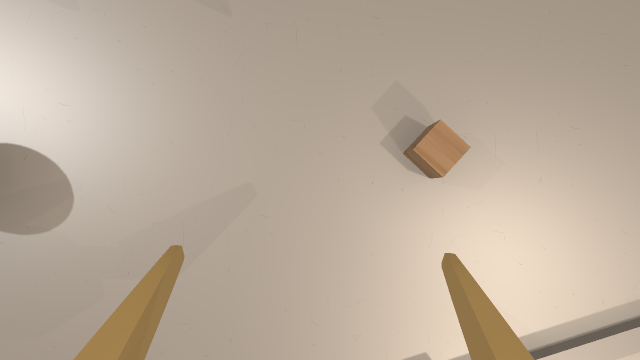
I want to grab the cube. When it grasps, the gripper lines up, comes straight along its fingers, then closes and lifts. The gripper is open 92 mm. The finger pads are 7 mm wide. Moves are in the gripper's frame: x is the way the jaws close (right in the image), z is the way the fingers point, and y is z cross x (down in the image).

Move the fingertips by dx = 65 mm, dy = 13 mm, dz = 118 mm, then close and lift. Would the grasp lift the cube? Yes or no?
Yes

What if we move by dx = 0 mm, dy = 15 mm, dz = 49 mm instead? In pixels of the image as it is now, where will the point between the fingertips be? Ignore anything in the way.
(315, 203)

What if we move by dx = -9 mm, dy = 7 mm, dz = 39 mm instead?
(294, 202)

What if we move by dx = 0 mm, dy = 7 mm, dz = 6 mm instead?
(313, 256)

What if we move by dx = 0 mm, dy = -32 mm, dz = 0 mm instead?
(315, 180)

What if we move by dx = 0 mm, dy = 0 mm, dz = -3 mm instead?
(313, 261)

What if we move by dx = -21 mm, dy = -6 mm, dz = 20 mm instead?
(261, 205)
